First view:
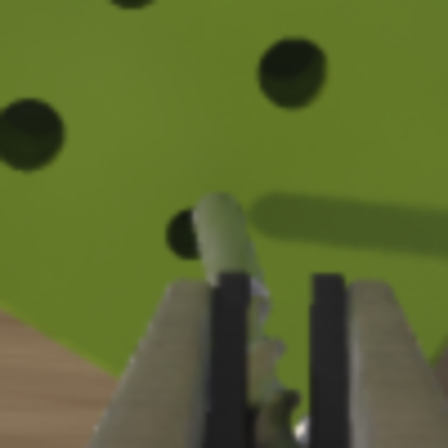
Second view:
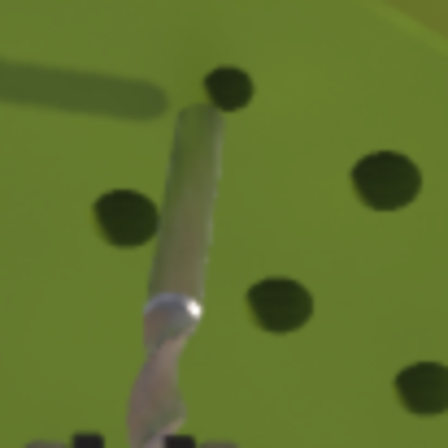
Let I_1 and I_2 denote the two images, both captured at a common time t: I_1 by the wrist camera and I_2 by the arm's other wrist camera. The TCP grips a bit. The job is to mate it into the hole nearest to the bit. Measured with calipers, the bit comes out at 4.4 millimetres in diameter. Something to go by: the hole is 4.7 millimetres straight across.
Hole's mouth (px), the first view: (191, 234)
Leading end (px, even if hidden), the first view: (217, 214)
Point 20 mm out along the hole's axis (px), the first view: (197, 296)
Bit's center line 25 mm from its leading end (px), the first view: (238, 292)
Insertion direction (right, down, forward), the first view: [-0.09, -0.05, 0.99]
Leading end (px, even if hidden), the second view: (201, 122)
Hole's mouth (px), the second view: (227, 89)
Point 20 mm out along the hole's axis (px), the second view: (219, 215)
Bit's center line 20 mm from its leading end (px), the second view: (181, 251)
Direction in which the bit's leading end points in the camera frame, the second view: [0.08, -0.46, 0.88]
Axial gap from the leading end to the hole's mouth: 2 mm
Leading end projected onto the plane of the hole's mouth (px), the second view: (202, 109)
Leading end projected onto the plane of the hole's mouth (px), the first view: (216, 209)
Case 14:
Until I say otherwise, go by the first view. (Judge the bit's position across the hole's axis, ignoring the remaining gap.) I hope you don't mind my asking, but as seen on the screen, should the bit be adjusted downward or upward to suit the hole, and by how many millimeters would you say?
Downward, 2 mm
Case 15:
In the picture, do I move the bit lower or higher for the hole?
Move it lower in the picture.
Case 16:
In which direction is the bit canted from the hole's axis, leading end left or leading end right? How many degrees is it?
1.8 deg left
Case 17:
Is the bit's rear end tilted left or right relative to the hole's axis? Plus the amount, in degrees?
1.8 deg right
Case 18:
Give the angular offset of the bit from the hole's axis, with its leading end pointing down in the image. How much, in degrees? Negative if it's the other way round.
-0.1
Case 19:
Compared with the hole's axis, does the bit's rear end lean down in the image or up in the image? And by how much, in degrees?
0.1 deg down
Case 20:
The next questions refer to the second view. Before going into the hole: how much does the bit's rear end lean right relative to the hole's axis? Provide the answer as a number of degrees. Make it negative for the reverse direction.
-1.8
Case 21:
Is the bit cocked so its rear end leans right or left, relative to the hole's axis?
Left
